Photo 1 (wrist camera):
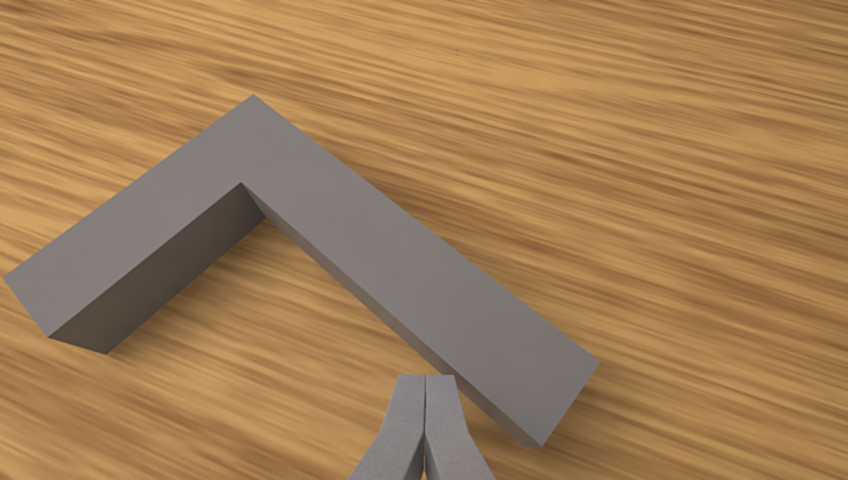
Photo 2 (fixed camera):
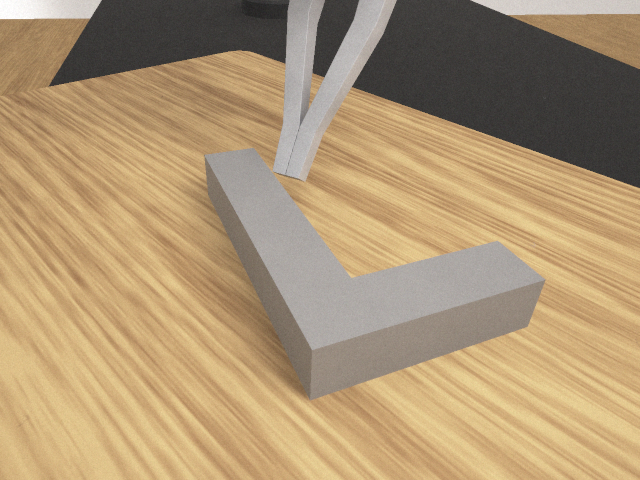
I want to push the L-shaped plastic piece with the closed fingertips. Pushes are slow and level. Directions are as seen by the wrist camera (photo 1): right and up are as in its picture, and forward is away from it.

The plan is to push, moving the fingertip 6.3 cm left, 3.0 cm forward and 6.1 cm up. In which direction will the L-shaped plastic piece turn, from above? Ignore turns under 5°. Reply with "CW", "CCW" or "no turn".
no turn

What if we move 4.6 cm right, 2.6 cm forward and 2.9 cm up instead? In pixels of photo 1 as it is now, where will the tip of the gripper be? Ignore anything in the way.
(566, 277)

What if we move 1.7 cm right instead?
(489, 391)

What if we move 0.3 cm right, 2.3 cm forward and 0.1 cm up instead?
(434, 362)
